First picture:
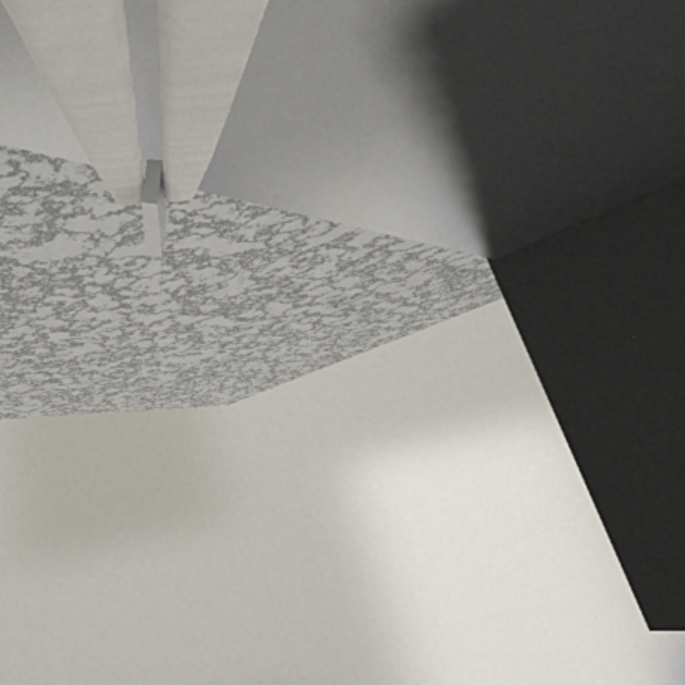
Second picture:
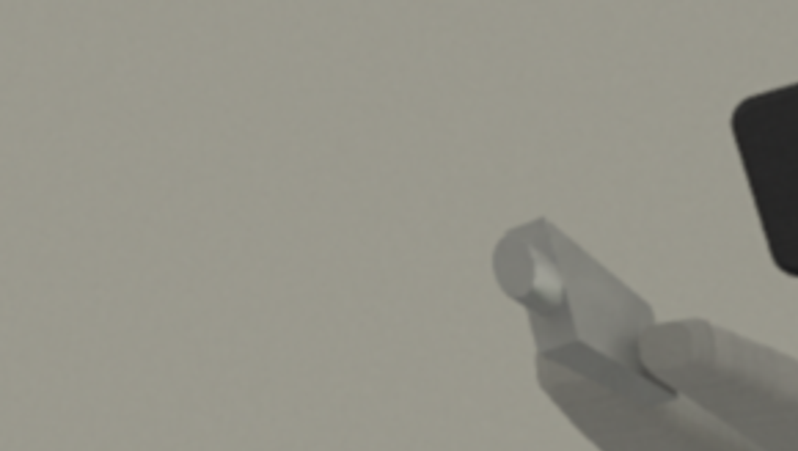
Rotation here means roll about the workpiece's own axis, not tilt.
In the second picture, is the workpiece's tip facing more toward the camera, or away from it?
toward
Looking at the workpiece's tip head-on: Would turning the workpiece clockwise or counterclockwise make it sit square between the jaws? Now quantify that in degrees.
clockwise, 10°
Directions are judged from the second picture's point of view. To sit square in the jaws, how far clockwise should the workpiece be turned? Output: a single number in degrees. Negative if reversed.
10
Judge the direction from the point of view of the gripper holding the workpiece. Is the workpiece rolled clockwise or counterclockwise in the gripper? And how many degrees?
clockwise, 10°
